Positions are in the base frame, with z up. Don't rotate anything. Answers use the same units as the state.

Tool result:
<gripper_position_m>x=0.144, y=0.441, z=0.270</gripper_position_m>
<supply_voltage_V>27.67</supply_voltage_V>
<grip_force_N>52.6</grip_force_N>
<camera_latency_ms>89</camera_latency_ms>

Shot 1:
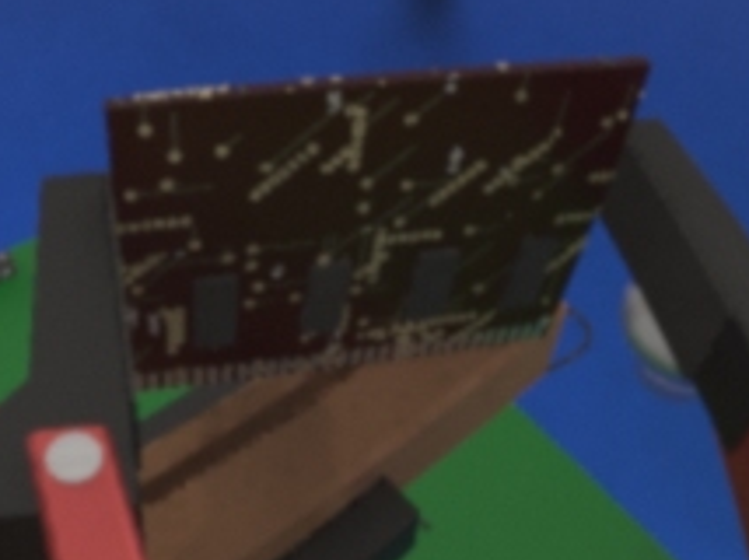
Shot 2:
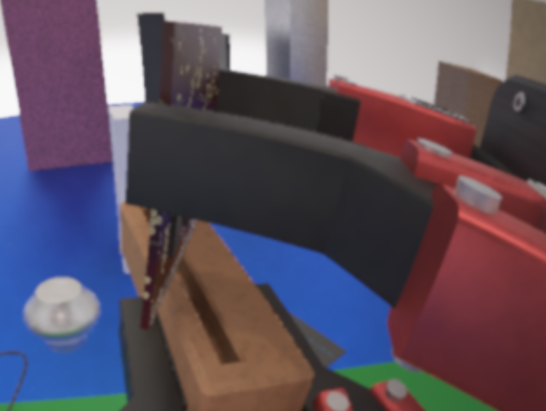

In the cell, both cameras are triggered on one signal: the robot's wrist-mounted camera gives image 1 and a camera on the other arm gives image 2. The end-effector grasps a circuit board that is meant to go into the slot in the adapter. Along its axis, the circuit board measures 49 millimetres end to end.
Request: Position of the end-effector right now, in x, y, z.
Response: x=0.144, y=0.441, z=0.270
